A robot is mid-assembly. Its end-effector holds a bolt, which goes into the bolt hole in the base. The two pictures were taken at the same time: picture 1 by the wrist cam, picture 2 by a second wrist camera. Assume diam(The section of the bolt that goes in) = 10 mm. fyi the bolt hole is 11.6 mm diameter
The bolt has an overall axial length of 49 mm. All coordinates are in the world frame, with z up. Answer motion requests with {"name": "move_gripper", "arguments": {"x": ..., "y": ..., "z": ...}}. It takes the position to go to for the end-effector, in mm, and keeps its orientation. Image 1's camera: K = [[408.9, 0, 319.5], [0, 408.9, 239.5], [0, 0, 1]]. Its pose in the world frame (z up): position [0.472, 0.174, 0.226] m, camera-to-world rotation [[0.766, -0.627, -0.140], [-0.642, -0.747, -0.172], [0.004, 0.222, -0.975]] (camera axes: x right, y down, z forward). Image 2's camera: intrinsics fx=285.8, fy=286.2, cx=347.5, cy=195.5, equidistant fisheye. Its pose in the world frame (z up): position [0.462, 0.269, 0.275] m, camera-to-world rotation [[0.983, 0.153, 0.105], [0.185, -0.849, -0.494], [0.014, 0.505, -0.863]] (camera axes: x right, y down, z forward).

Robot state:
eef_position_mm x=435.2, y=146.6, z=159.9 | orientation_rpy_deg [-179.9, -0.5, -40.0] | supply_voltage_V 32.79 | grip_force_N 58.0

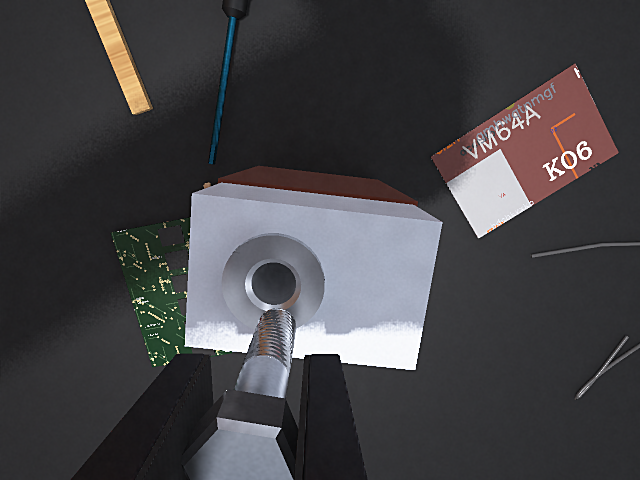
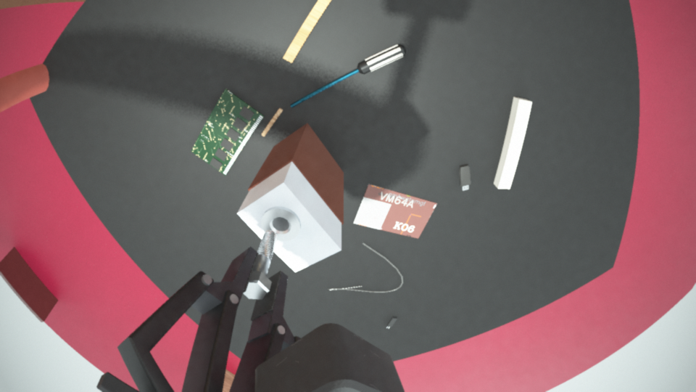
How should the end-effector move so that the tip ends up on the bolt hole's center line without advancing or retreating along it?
{"name": "move_gripper", "arguments": {"x": 441.0, "y": 155.0, "z": 159.9}}

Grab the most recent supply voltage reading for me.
32.79 V

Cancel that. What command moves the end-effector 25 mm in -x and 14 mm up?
{"name": "move_gripper", "arguments": {"x": 410.2, "y": 146.6, "z": 173.9}}
